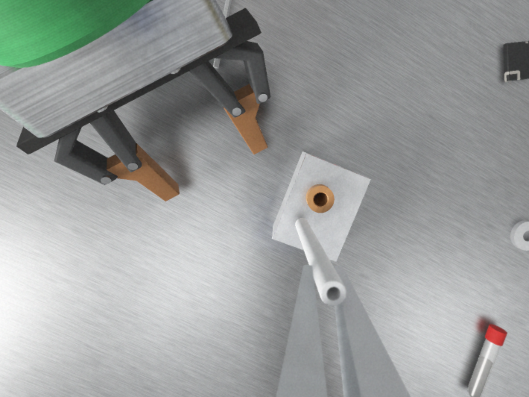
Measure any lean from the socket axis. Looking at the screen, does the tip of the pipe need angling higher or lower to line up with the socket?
Higher
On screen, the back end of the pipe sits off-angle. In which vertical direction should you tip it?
Down
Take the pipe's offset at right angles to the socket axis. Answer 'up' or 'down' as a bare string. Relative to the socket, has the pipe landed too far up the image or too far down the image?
down
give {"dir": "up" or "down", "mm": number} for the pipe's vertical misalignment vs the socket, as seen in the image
{"dir": "down", "mm": 14}
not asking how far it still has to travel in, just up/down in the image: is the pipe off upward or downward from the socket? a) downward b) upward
a
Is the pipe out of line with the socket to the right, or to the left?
left
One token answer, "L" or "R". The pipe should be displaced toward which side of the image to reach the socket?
R
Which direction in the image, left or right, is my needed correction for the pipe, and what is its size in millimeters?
Right, 10 mm
